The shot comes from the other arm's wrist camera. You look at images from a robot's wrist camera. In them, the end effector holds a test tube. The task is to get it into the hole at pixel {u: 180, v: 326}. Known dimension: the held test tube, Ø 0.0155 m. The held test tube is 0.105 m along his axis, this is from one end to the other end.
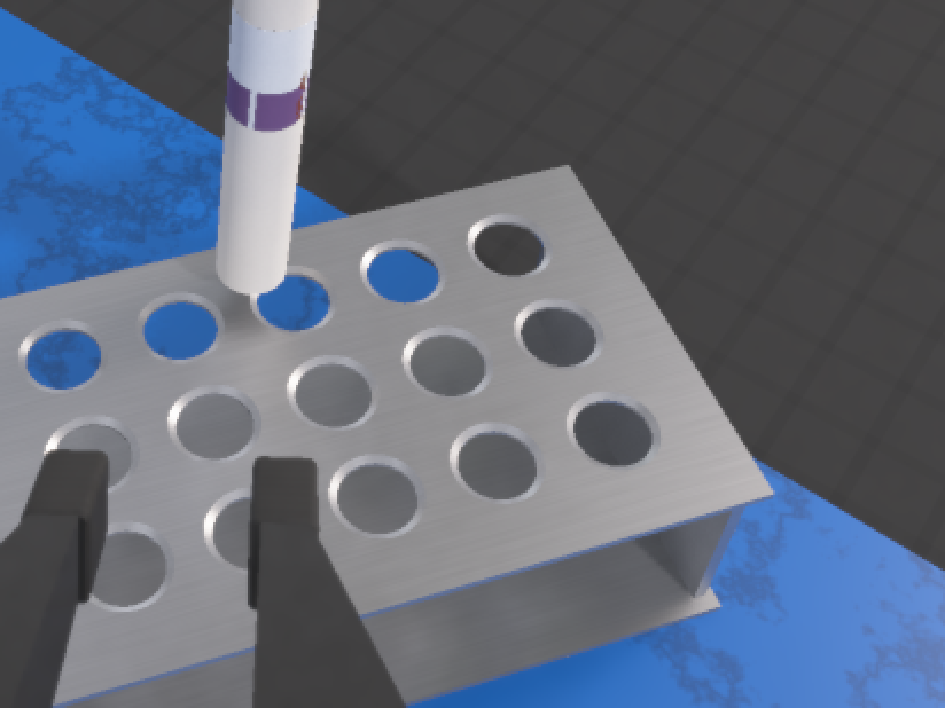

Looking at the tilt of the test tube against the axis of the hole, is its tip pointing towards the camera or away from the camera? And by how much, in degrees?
Away, 0.9°
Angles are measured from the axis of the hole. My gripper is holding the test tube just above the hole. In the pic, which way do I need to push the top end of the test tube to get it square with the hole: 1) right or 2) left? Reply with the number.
2
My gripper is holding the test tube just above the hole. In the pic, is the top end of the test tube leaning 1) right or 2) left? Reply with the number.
1
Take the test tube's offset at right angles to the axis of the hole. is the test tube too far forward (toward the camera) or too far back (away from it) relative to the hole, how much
too far back, 10.1 mm
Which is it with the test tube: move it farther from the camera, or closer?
Move it closer to the camera, 10.1 mm.
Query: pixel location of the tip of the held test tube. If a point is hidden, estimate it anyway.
[250, 269]
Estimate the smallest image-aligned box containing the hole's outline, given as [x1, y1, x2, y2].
[143, 297, 217, 357]
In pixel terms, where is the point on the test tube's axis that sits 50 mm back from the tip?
[265, 110]
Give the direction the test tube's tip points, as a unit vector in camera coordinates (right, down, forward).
[-0.05, 0.68, 0.74]
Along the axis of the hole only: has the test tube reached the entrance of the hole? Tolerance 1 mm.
No
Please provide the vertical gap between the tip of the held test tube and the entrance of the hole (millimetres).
7.1 mm
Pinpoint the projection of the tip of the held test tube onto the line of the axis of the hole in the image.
[179, 306]
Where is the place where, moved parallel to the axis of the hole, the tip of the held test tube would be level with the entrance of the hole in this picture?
[250, 289]
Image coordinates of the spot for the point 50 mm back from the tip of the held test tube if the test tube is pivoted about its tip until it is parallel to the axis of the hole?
[253, 107]
